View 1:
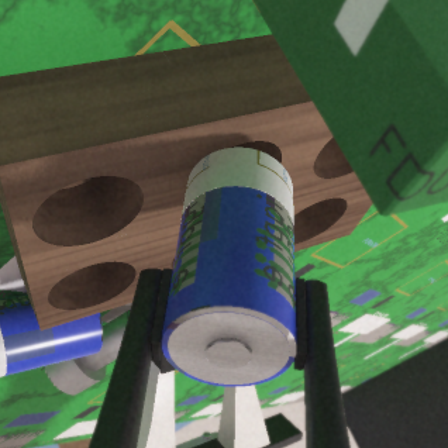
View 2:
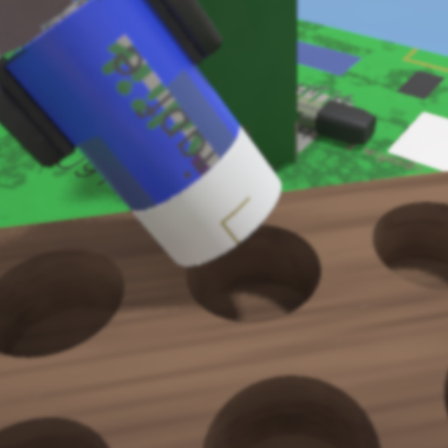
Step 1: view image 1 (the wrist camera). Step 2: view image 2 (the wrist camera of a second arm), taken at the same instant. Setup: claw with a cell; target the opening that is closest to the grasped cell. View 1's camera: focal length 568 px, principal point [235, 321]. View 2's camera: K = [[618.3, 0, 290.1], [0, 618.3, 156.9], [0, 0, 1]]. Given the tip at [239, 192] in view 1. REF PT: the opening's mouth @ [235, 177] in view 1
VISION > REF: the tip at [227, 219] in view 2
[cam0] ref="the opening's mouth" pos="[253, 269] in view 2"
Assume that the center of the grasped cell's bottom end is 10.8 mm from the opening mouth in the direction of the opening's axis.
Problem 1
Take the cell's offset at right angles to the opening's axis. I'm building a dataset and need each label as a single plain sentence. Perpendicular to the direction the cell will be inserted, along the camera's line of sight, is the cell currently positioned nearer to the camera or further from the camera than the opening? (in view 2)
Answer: It is positioned further from the camera.
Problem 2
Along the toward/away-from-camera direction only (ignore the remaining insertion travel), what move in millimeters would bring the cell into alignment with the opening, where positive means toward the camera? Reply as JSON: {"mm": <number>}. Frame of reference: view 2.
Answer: {"mm": 7.7}
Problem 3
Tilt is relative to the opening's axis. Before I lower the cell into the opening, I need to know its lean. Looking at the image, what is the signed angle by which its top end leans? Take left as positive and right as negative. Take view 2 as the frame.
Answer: 31°
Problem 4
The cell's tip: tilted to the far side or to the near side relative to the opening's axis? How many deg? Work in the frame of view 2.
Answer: near side, 14 degrees
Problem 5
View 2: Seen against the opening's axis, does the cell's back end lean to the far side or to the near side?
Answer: far side
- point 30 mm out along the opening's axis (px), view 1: [273, 252]
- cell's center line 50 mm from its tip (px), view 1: [231, 316]
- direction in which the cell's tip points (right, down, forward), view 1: [0.05, -0.78, 0.63]
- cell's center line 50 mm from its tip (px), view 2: [99, 57]
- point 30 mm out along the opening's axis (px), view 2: [248, 174]
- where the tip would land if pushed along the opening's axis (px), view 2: [230, 250]
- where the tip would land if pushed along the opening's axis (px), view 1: [225, 165]
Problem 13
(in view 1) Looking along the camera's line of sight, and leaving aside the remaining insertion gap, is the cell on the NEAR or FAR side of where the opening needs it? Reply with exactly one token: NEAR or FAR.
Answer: NEAR
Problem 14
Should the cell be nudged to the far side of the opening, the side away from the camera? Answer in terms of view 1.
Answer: Yes
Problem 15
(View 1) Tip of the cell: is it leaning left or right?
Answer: Right.
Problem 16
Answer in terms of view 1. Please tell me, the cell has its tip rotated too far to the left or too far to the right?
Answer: Too far to the right.
